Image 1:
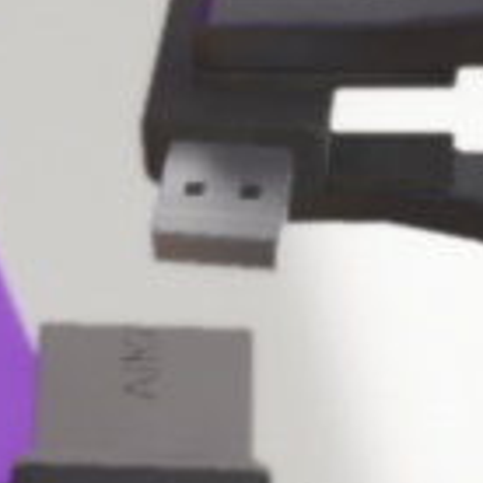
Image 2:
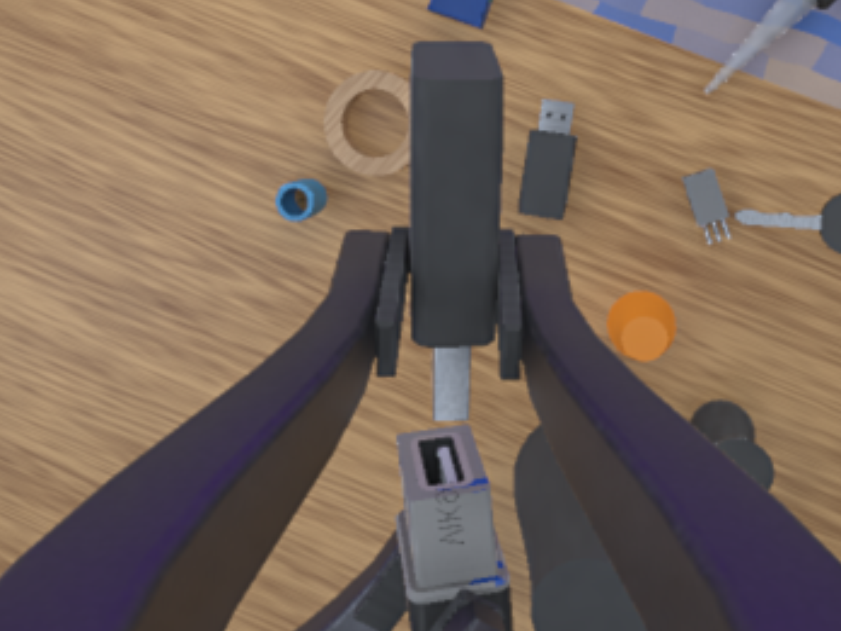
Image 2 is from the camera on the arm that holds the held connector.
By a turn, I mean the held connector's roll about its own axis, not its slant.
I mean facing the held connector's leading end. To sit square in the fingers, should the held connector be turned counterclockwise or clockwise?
counterclockwise

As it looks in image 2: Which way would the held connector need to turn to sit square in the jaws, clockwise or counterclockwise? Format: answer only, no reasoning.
clockwise

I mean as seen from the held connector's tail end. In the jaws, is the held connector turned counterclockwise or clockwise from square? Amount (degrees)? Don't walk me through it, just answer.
counterclockwise, 4°
